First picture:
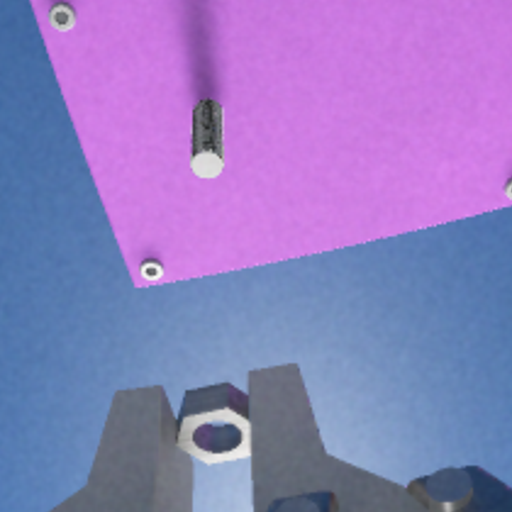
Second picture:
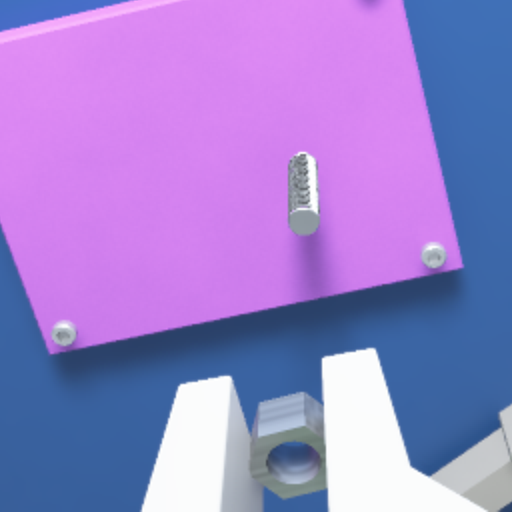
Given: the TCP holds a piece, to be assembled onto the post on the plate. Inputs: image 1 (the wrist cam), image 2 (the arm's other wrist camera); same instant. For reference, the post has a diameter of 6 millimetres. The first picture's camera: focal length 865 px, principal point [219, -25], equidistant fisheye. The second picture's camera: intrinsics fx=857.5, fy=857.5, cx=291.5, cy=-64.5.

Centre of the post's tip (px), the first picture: [207, 165]
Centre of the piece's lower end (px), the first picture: [217, 409]
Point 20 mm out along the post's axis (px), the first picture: [206, 232]
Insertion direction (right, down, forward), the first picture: [0.00, -0.33, 0.94]
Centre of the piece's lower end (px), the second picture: [293, 425]
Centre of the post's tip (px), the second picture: [303, 222]
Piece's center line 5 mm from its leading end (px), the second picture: [293, 462]
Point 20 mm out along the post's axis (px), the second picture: [305, 295]
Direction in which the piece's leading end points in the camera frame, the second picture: [0.00, -0.29, 0.96]
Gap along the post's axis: 52 mm
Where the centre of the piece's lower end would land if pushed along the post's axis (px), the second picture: [294, 192]
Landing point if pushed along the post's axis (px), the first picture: [216, 193]

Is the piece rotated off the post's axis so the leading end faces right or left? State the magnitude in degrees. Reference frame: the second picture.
0.3 degrees left

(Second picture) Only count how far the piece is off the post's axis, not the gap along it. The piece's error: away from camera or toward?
Toward the camera.

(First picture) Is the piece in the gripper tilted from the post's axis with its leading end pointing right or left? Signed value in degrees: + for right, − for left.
0.3
